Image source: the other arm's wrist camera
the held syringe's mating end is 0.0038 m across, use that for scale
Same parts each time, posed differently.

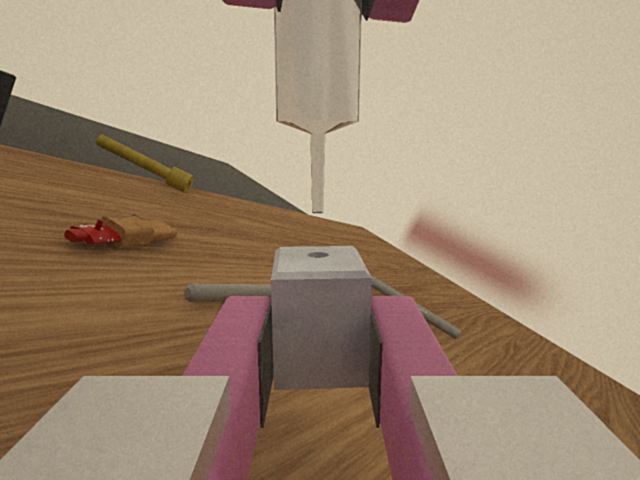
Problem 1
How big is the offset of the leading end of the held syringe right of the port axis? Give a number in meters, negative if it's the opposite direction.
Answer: 0.0000

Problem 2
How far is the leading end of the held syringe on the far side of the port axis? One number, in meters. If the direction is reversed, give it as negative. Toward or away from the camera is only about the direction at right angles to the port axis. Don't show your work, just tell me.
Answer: 0.0000

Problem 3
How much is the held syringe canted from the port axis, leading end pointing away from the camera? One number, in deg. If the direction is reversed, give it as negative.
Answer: 0
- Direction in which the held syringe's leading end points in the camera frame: [0.00, 0.97, 0.23]

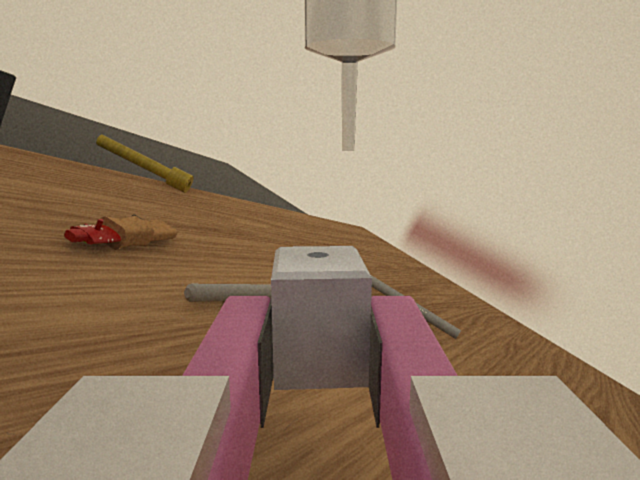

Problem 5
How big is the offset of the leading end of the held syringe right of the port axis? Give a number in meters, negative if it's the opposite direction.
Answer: 0.0075

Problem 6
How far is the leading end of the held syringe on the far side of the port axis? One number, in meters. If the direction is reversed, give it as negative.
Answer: -0.0051

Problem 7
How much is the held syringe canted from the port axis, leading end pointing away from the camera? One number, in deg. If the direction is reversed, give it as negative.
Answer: 0
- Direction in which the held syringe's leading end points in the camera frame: [0.00, 0.97, 0.23]

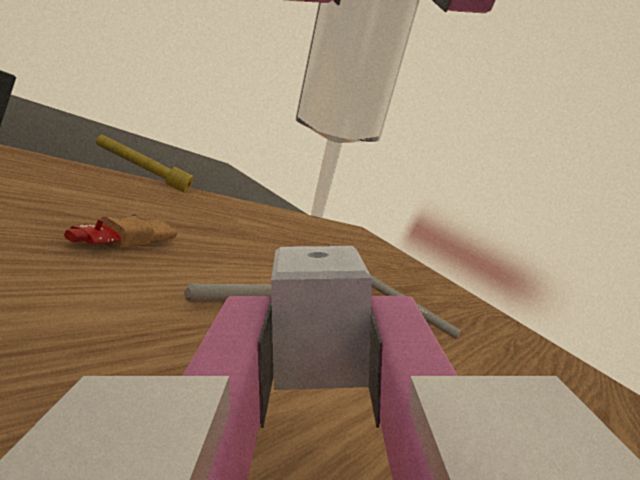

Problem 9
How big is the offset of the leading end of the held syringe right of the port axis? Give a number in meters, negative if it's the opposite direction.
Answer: -0.0004

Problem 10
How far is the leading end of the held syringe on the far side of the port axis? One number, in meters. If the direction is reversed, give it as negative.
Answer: -0.0018

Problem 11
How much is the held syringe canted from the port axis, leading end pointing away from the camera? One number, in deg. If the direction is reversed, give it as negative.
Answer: 11
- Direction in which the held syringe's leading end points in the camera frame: [-0.22, 0.89, 0.40]

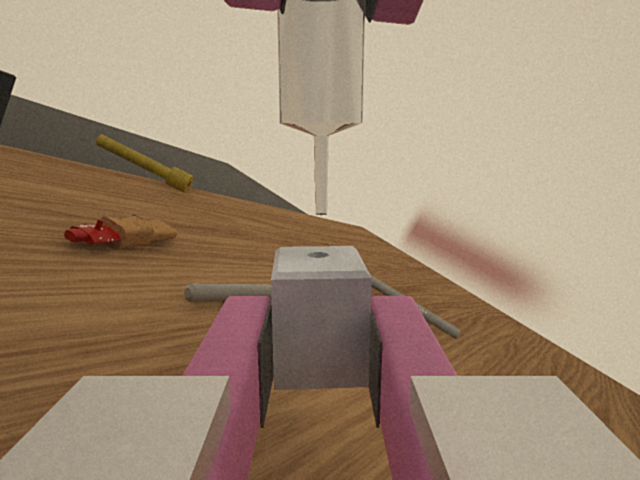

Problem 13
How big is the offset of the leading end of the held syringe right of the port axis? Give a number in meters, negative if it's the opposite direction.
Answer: 0.0009

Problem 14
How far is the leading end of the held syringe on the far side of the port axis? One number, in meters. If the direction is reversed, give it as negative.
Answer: 0.0000

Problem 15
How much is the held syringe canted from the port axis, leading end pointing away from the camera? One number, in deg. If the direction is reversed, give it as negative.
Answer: 0
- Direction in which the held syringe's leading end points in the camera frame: [0.00, 0.97, 0.23]

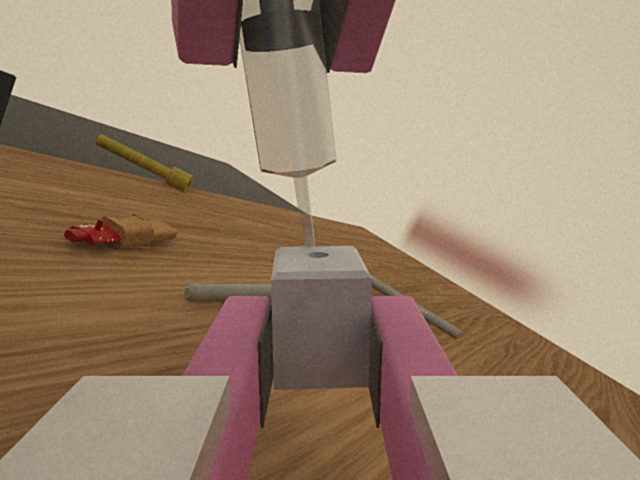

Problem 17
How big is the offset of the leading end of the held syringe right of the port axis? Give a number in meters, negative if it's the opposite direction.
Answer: -0.0022

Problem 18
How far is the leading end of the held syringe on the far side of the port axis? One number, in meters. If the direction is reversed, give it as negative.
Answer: 0.0076

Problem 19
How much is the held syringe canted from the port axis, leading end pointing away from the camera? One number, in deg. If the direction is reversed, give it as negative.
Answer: 3
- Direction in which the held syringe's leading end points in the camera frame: [0.12, 0.95, 0.28]

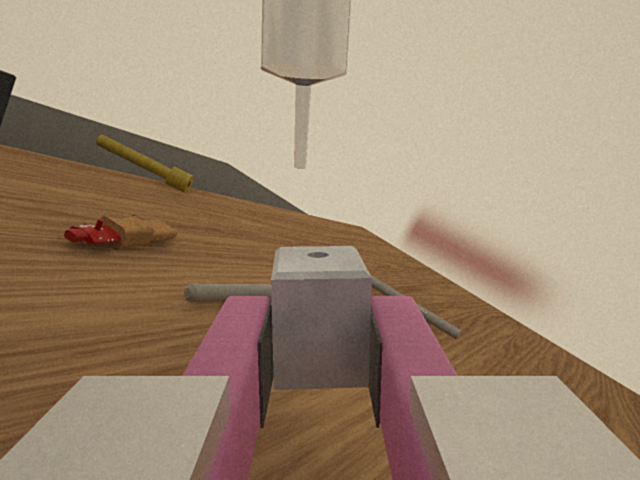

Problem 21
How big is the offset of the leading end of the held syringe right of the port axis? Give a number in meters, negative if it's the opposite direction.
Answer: -0.0045

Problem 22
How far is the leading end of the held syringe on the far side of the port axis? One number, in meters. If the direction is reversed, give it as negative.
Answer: -0.0017

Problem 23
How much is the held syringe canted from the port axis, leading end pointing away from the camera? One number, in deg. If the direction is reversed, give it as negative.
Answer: -2
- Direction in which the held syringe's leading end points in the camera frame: [-0.05, 0.98, 0.20]

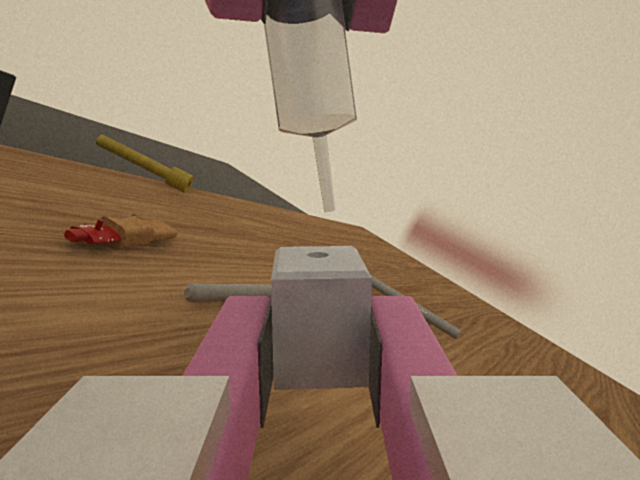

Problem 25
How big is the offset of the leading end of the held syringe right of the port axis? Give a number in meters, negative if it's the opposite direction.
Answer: 0.0032

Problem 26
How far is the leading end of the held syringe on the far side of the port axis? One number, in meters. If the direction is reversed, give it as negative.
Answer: 0.0012

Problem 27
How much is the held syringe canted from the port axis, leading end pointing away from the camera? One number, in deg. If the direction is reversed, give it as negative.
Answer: -11
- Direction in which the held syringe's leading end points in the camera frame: [0.14, 0.99, 0.05]

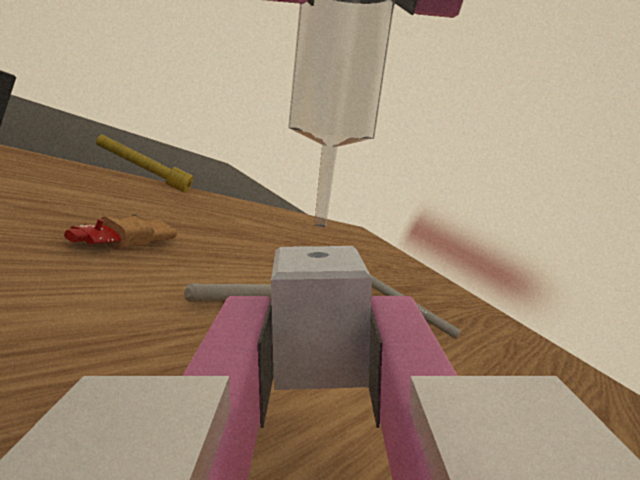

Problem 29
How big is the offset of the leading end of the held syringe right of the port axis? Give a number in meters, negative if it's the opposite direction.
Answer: 0.0006

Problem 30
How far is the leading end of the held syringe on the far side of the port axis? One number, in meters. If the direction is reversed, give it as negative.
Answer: -0.0048

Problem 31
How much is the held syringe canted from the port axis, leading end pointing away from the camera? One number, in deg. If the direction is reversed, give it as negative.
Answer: 3
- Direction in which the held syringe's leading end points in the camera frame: [-0.12, 0.95, 0.28]
